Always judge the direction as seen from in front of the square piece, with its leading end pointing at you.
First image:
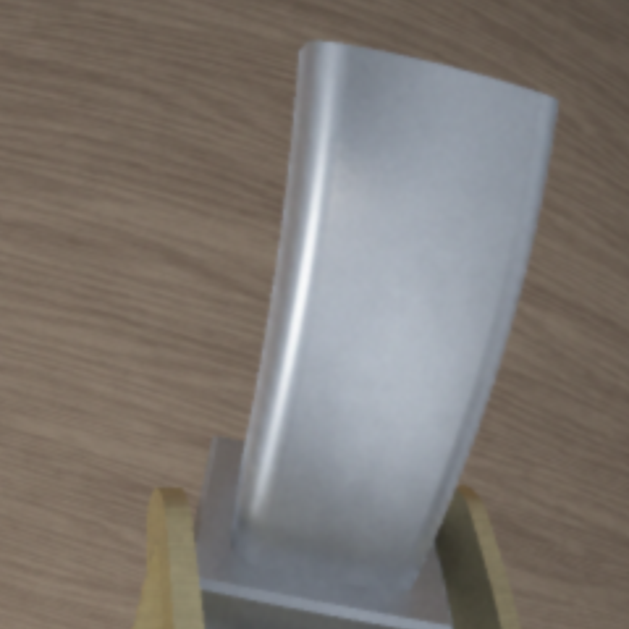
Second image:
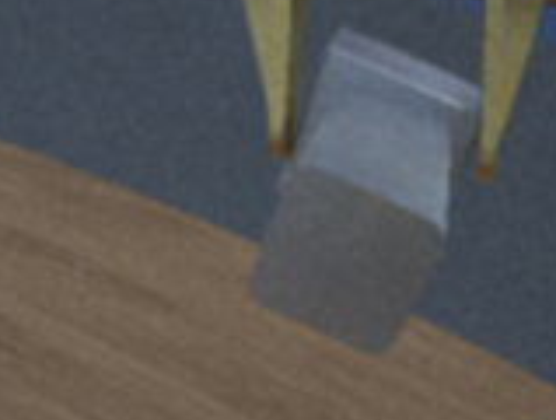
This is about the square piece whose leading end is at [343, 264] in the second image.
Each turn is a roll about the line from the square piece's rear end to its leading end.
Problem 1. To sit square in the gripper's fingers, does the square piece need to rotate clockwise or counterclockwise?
counterclockwise
